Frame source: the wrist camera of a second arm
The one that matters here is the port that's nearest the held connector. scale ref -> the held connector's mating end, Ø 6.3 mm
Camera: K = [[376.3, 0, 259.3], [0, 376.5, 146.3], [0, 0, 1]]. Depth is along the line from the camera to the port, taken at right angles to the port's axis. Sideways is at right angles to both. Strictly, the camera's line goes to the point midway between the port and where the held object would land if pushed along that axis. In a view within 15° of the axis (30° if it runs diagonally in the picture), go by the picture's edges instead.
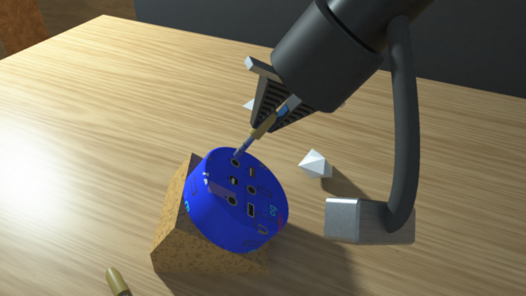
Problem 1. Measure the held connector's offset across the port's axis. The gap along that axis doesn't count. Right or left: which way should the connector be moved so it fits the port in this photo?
right
